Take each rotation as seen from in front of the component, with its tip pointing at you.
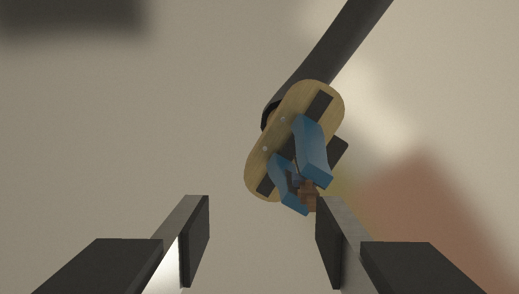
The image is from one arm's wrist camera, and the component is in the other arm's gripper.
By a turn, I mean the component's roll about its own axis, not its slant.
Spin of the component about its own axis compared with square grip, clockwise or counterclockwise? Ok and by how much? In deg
32° counterclockwise
